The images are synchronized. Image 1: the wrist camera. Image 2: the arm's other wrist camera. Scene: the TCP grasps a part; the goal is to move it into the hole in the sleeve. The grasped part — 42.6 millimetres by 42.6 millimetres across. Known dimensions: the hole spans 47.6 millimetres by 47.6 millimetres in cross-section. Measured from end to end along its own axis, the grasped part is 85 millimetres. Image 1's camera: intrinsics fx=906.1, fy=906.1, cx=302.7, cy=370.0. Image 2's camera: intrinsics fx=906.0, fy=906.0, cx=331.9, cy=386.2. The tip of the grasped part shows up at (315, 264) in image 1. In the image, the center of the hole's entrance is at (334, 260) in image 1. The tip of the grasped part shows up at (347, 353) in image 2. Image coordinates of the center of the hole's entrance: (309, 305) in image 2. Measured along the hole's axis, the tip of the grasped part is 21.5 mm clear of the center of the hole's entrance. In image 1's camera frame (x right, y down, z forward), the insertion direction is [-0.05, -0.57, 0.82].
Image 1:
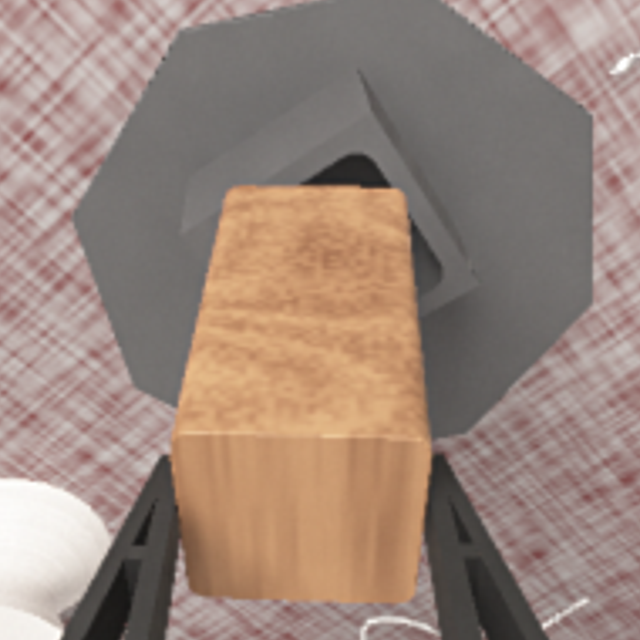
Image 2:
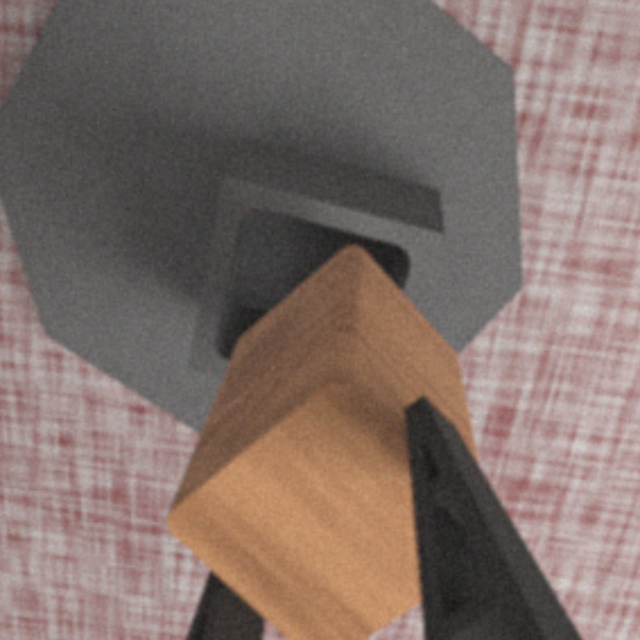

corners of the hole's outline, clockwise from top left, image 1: (211, 240), (363, 143), (451, 279), (308, 360)
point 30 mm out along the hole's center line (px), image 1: (343, 317)
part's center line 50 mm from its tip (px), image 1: (307, 396)
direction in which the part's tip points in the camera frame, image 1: [0.04, -0.62, 0.78]
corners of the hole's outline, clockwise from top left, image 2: (242, 203), (416, 249), (369, 396), (210, 356)
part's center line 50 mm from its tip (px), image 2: (338, 441)
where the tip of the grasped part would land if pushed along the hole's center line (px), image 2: (351, 316)
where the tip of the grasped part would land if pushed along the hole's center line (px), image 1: (310, 226)
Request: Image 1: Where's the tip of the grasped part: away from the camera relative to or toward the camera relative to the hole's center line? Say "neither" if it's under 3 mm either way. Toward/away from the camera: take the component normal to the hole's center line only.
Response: toward
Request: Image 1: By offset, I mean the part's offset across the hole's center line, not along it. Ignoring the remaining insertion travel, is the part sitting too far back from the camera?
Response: No.
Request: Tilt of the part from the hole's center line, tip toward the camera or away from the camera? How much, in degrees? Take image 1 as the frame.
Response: toward, 3 deg
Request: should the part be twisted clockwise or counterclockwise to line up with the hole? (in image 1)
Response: counterclockwise
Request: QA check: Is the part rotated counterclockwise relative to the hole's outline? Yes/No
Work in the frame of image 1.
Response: No
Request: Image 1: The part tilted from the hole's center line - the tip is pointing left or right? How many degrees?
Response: right, 6 deg
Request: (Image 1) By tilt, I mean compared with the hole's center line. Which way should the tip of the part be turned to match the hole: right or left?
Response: Left
